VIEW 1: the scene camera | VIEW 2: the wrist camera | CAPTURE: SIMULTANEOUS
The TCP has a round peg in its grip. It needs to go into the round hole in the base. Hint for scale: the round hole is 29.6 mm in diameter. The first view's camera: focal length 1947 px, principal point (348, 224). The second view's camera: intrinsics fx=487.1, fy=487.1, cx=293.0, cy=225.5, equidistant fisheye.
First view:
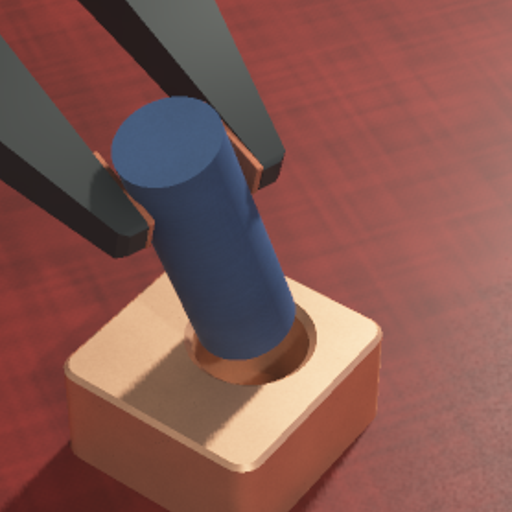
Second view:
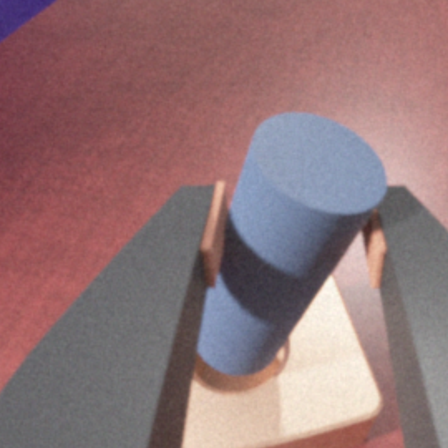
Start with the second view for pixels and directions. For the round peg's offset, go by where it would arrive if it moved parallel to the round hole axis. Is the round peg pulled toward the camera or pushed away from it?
pulled
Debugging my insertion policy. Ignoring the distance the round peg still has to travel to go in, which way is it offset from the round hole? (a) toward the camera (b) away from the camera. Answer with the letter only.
a
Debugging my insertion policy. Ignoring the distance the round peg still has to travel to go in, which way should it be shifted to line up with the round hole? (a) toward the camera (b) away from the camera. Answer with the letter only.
b
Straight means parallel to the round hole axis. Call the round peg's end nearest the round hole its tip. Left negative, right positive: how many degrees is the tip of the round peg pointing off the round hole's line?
-16.7°
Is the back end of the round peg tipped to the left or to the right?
right
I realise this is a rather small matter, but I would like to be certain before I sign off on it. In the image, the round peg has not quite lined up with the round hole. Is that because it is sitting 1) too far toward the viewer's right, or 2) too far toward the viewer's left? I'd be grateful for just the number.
1
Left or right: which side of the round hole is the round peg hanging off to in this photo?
right
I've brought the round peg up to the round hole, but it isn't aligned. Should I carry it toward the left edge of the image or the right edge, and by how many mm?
The left edge, 1.1 mm
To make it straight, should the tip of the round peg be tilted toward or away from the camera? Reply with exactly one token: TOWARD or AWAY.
TOWARD
